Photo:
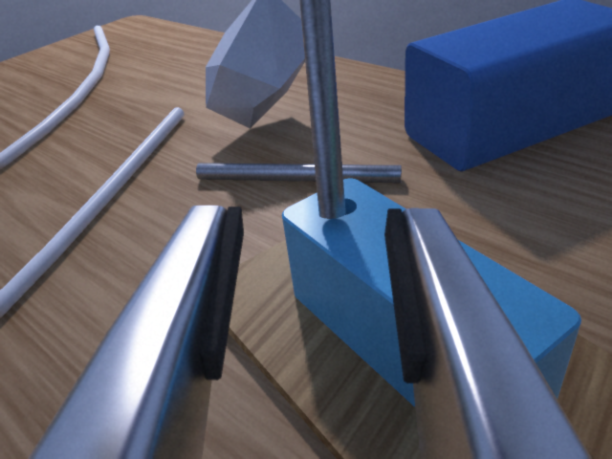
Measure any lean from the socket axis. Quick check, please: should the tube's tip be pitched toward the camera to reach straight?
No
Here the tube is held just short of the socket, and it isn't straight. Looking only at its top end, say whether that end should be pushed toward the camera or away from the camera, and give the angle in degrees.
Toward the camera, 17.5°
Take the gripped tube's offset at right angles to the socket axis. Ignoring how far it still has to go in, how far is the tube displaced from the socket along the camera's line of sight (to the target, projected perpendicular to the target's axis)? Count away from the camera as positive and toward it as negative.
-6 mm
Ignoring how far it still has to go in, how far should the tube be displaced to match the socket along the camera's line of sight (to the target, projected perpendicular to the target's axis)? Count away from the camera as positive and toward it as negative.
+6 mm
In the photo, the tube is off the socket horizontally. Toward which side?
The left side
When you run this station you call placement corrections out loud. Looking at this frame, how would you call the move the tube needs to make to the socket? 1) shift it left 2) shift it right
2
